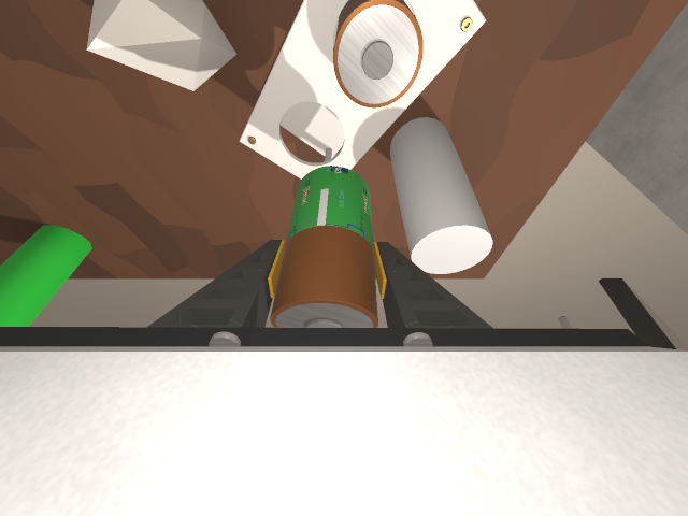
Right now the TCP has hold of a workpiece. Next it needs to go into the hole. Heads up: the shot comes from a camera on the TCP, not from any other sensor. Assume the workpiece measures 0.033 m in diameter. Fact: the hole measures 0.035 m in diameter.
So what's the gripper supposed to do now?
Shift the workpiece 14 mm to the left and 3 mm toward the viewer. Then guide it straight in.
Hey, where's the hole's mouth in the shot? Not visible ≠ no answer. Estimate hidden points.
(312, 137)
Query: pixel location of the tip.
(333, 197)
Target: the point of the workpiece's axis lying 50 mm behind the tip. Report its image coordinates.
(326, 294)
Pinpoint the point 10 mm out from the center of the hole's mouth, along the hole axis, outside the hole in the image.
(310, 146)
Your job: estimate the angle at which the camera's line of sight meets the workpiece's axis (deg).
39°
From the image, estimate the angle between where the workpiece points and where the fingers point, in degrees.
20°
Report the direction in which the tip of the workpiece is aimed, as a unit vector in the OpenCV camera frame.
[0.02, -0.79, 0.61]
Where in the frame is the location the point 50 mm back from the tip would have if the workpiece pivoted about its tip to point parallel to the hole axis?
(326, 294)
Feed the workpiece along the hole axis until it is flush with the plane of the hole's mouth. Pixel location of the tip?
(337, 147)
